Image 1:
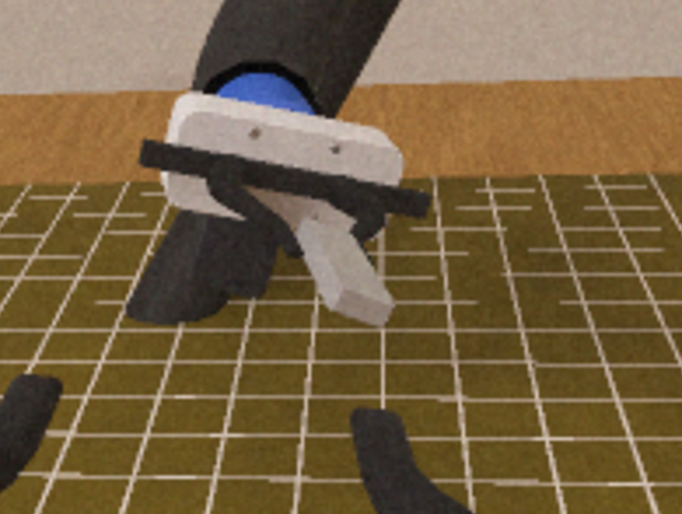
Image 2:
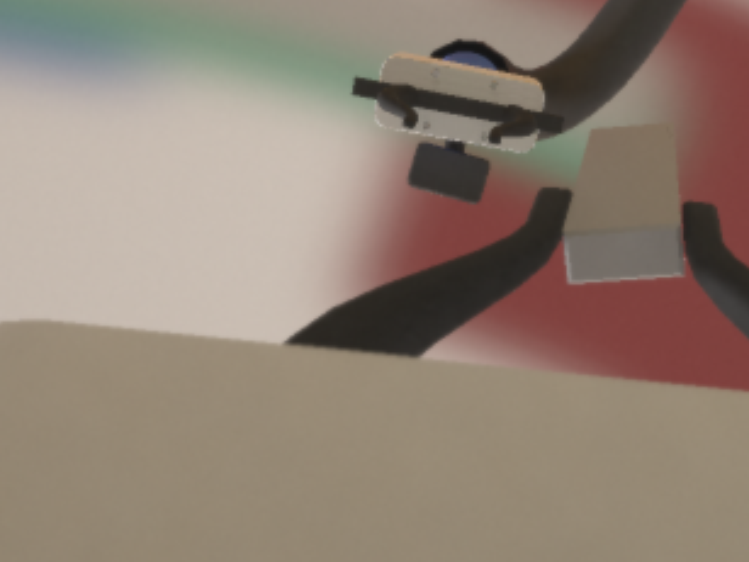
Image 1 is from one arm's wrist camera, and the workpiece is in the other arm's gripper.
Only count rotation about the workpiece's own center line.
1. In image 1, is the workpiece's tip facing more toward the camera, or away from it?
Toward
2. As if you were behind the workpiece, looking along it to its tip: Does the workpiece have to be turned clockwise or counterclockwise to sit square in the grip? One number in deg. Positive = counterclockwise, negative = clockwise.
-10
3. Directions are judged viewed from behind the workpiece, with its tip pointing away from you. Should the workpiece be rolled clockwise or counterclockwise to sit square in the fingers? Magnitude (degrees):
Clockwise, 10 deg
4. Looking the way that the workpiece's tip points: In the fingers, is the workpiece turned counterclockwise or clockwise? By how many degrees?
Counterclockwise, 10 deg
